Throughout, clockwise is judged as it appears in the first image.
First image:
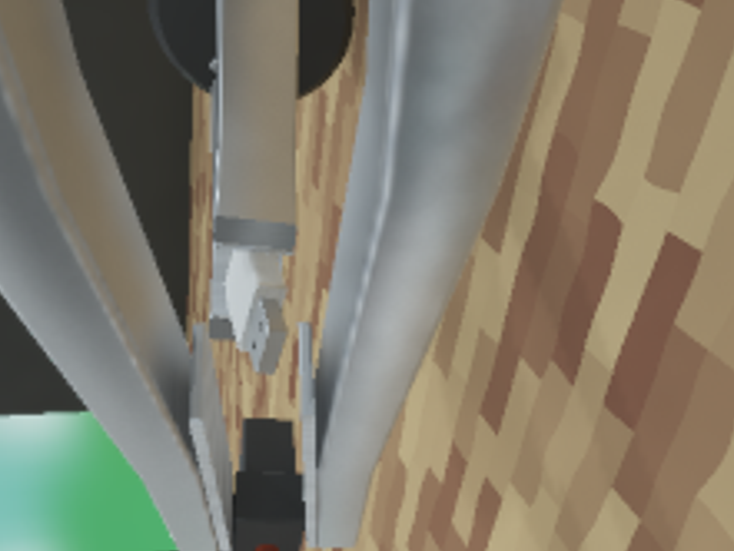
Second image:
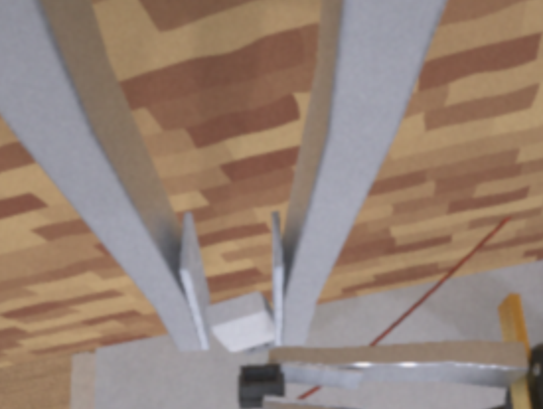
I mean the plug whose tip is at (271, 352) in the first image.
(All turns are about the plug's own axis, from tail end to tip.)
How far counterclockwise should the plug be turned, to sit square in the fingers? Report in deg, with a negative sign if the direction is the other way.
12

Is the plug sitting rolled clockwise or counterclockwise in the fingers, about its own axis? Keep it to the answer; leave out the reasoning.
Clockwise
